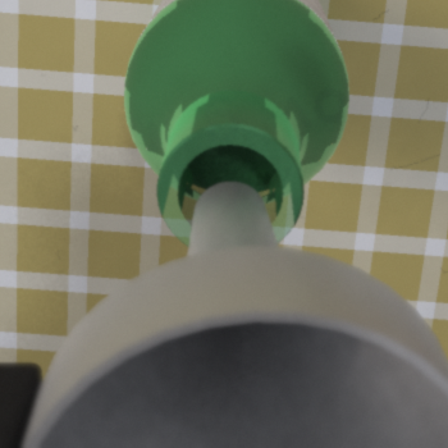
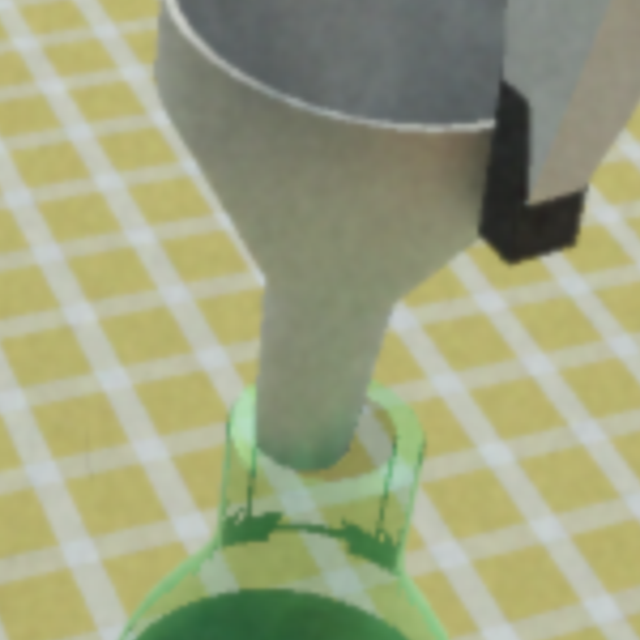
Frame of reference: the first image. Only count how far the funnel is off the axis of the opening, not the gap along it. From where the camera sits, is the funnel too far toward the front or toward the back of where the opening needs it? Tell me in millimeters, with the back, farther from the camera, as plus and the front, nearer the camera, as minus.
+3.1 mm
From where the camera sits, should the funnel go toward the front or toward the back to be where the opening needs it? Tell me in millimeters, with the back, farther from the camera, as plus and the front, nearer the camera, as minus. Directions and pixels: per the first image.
-3.1 mm
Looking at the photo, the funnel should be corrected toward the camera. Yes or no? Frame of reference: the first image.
Yes
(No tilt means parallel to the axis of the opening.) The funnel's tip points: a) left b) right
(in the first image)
a
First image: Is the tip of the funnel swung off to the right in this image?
No.
